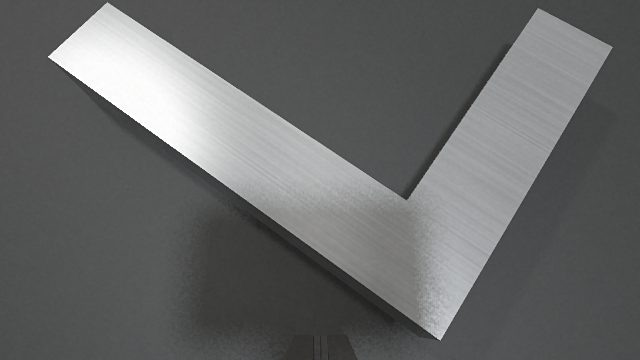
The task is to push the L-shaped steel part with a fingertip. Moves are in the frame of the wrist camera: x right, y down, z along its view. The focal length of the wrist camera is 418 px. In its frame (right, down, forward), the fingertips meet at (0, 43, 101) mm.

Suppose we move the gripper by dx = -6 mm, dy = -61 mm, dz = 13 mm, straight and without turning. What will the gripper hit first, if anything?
The L-shaped steel part
